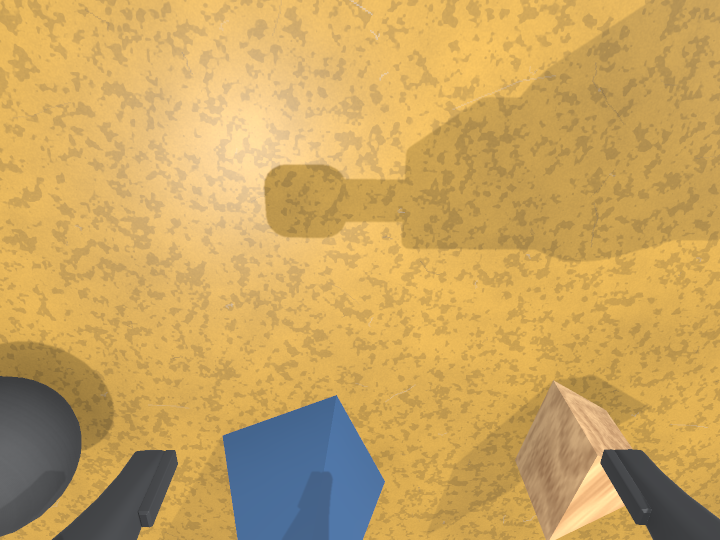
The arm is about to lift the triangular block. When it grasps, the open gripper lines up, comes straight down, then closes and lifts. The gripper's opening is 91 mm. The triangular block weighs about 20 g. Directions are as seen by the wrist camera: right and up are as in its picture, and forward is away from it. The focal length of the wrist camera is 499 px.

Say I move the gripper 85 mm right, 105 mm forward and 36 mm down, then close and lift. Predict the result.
It's held firmly, and lifts cleanly.

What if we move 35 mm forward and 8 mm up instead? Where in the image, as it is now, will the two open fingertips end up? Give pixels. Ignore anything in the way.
(223, 381) and (541, 381)

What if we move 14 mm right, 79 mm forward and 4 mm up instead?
(292, 365) and (535, 365)

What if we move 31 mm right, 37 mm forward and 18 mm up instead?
(333, 344) and (647, 345)

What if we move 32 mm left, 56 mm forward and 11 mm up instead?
(143, 356) and (422, 357)

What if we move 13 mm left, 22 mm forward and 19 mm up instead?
(159, 349) and (510, 350)

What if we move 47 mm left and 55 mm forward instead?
(95, 392) and (376, 392)
